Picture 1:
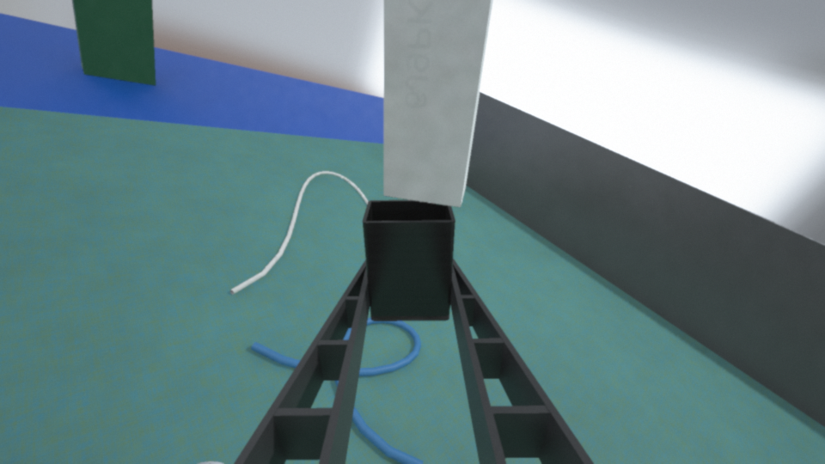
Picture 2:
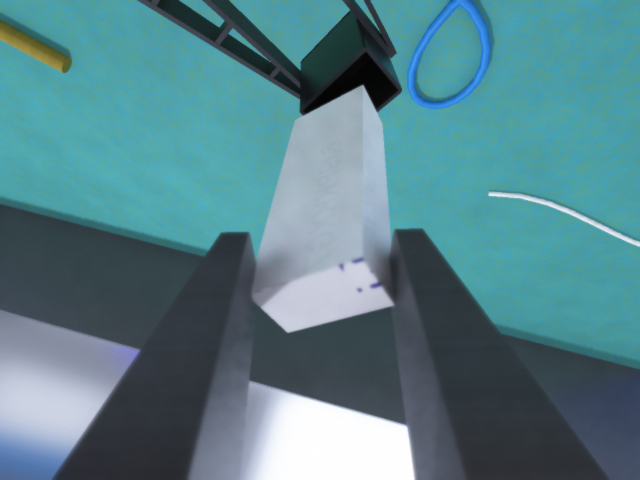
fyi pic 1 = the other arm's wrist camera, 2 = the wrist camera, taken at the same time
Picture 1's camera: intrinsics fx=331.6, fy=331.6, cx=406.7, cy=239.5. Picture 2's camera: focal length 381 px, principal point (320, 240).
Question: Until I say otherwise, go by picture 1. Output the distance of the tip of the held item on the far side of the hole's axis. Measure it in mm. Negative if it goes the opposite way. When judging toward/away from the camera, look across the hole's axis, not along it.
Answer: 0.2
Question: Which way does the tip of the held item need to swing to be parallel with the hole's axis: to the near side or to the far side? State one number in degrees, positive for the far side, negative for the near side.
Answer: -6
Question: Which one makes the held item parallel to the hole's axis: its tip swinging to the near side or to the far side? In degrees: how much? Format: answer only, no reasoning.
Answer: 6 degrees to the near side
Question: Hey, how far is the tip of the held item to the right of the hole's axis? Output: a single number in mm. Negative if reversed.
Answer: 6.1
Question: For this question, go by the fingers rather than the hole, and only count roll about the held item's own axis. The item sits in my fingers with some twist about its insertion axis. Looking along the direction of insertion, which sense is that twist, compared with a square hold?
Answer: Counterclockwise
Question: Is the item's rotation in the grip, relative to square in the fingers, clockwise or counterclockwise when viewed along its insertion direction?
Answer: Counterclockwise
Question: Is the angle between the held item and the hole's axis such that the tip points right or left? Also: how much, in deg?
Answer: 3 degrees left
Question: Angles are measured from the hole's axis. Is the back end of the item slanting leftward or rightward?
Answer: It slants rightward.
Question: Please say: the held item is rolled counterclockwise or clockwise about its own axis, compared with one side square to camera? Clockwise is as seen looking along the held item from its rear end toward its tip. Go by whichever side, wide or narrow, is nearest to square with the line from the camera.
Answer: clockwise
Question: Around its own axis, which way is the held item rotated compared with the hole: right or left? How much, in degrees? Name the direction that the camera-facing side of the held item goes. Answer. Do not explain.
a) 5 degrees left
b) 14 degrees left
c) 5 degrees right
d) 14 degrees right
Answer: b
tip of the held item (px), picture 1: (425, 192)
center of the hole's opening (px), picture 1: (408, 210)
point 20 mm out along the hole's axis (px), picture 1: (408, 155)
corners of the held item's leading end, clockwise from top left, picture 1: (395, 178), (465, 188), (460, 207), (383, 196)
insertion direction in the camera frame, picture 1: [0.02, 0.88, 0.47]
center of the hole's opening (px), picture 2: (350, 100)
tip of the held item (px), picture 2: (338, 121)
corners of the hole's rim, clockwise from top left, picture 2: (302, 110), (366, 51), (398, 90), (336, 142)
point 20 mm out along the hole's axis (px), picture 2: (355, 130)
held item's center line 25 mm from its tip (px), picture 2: (334, 160)
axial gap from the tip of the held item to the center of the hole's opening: 6.8 mm
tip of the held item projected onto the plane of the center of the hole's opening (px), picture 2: (337, 112)
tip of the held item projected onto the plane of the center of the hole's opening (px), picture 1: (425, 209)
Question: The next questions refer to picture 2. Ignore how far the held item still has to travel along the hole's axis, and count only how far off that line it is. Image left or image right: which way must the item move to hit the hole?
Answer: Image right
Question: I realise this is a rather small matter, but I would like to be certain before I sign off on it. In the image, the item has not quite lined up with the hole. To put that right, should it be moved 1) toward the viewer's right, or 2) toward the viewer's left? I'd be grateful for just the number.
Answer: 1
